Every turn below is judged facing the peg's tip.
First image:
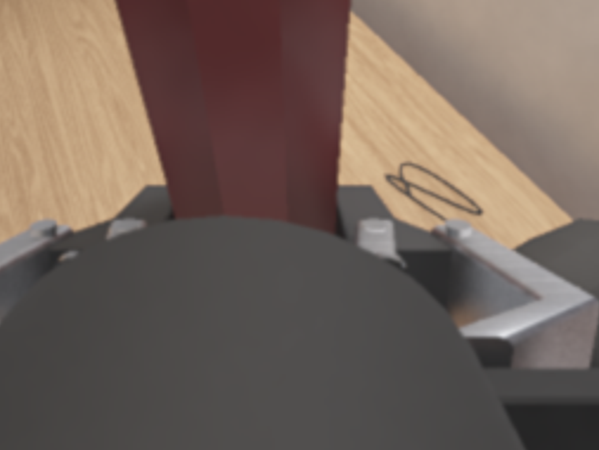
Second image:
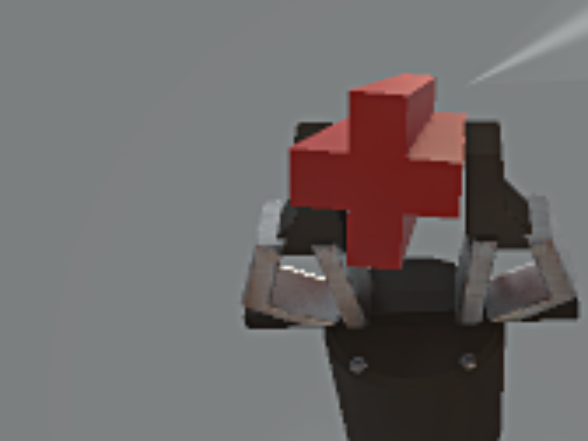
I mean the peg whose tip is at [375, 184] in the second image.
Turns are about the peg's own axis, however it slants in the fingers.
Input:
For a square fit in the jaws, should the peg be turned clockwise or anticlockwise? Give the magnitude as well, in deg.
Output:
6° anticlockwise
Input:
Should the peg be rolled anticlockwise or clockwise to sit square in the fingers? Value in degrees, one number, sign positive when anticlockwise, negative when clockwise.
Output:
6
